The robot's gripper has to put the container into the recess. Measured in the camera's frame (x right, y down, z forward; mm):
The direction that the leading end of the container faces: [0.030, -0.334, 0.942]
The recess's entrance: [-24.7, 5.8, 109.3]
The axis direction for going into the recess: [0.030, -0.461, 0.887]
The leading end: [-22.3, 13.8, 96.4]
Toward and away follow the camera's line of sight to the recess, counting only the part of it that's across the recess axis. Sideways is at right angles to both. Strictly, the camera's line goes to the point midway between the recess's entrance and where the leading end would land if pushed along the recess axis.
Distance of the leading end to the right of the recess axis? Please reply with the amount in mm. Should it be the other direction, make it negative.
+3.0

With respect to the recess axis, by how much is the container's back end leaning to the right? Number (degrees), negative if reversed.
-3

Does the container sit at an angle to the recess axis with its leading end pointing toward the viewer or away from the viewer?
Away
